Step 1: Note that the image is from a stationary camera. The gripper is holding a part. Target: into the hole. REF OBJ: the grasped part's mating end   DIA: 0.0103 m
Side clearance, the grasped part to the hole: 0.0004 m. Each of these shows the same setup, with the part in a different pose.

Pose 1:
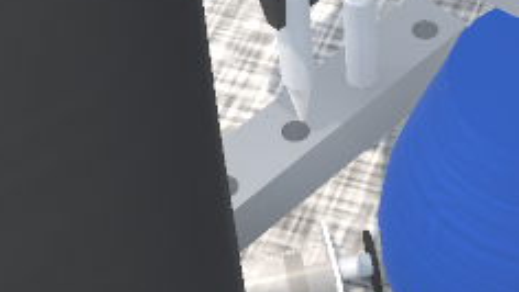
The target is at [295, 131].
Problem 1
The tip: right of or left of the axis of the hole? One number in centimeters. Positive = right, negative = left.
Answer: 0.30

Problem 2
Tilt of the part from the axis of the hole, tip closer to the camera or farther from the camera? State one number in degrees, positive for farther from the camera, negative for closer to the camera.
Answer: 1

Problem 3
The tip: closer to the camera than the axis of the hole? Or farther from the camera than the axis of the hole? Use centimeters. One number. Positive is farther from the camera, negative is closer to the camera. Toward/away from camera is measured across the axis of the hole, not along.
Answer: -0.46

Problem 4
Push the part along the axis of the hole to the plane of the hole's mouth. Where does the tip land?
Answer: [304, 139]

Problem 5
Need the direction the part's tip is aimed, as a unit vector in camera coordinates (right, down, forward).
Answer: [-0.01, 0.62, 0.78]

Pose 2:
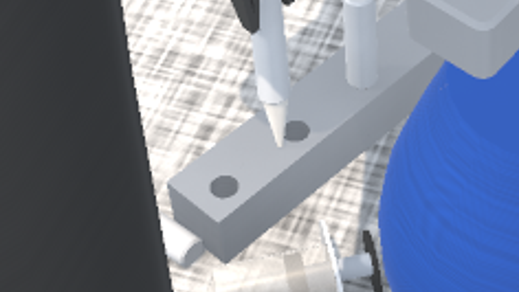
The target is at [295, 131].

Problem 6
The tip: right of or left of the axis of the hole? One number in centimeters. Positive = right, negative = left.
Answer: -0.63

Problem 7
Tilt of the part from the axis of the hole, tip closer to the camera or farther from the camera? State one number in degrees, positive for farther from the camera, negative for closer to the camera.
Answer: -14

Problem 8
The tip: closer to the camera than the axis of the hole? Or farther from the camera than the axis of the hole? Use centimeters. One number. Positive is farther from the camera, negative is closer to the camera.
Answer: -0.71

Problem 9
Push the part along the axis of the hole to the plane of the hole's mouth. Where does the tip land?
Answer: [280, 146]

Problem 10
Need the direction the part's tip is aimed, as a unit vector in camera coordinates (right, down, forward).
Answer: [0.03, 0.80, 0.60]

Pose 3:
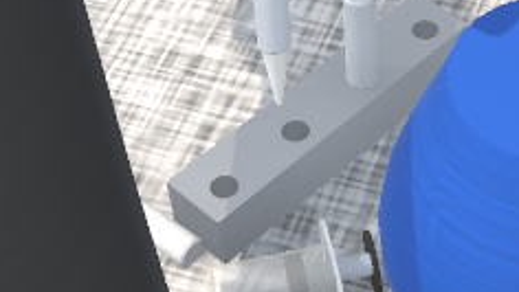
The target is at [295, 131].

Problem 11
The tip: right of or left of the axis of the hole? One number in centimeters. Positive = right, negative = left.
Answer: -0.50

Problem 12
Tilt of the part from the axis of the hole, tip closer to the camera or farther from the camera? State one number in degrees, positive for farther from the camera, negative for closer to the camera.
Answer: -20

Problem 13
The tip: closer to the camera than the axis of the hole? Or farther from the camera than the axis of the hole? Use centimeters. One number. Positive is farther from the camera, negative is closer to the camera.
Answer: -0.49

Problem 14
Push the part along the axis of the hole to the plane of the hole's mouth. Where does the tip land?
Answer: [283, 141]

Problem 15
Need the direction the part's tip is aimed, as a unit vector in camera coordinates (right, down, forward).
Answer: [0.02, 0.87, 0.50]

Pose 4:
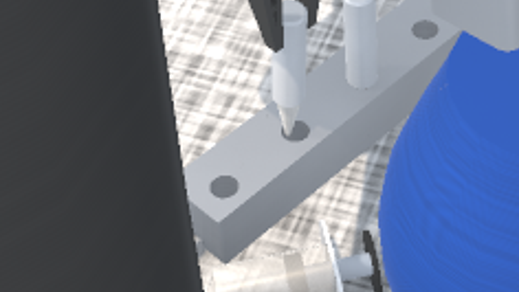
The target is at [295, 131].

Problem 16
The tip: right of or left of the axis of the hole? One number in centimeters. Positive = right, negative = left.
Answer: -0.28

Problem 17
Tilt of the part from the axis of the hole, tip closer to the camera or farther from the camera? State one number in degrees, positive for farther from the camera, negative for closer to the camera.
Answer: 4

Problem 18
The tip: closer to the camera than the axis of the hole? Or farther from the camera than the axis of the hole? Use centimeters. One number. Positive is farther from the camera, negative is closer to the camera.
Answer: -0.09

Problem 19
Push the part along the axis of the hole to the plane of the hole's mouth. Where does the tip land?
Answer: [288, 133]

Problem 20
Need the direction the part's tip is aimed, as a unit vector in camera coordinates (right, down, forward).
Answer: [-0.08, 0.59, 0.80]

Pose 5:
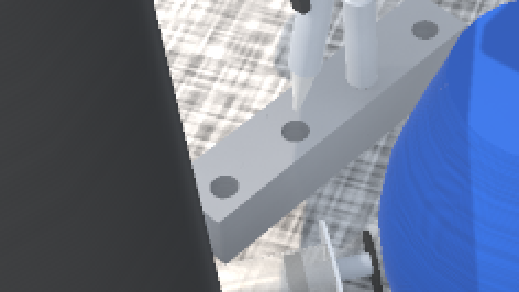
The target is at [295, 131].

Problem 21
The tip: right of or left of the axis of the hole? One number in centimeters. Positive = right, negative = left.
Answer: 0.13

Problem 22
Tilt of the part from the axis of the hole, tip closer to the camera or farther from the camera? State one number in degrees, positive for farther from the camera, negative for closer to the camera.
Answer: 0

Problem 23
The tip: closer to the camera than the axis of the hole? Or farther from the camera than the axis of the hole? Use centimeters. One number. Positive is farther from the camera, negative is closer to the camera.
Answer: -0.19

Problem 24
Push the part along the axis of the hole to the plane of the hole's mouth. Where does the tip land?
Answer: [299, 134]

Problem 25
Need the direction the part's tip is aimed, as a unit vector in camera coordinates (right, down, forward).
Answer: [-0.18, 0.65, 0.74]

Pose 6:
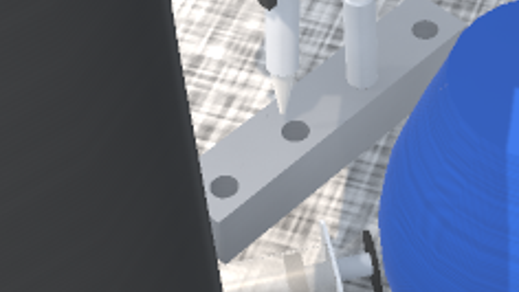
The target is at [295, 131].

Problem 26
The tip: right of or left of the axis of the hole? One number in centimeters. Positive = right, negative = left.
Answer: -0.42

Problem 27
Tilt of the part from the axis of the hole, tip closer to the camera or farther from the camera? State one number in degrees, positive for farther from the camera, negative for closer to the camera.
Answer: -5

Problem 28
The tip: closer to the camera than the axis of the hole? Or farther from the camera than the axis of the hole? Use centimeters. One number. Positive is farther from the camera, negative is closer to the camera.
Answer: 0.29

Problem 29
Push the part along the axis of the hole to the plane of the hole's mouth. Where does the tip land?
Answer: [284, 126]

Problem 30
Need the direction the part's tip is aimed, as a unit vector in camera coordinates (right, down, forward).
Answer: [-0.07, 0.71, 0.70]

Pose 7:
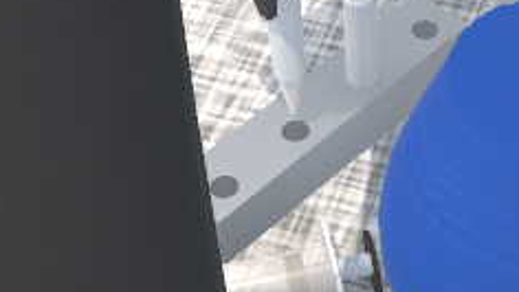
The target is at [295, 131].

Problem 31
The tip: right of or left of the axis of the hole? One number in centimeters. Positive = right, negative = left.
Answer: 0.00

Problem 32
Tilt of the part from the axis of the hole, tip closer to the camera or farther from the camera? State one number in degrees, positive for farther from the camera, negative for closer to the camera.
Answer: 0

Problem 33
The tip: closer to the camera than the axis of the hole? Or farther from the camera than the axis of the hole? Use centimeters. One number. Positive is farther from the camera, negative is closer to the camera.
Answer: 0.00

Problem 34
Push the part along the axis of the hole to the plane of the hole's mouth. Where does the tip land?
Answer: [295, 131]

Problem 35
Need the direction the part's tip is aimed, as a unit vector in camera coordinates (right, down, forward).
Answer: [-0.01, 0.64, 0.77]

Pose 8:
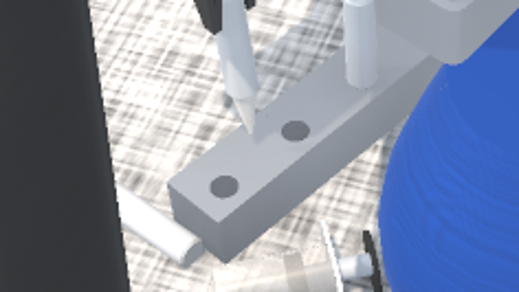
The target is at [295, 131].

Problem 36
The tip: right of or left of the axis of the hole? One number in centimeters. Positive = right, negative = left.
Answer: -1.67

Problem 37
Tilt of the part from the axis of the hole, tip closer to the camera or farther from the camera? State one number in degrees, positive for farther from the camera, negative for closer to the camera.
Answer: -4

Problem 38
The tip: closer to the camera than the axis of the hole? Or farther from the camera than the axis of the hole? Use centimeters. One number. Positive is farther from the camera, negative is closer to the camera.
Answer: -0.64

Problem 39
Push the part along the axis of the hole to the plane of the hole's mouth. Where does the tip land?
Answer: [253, 148]

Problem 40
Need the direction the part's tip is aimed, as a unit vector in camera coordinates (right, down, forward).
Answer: [0.05, 0.68, 0.73]
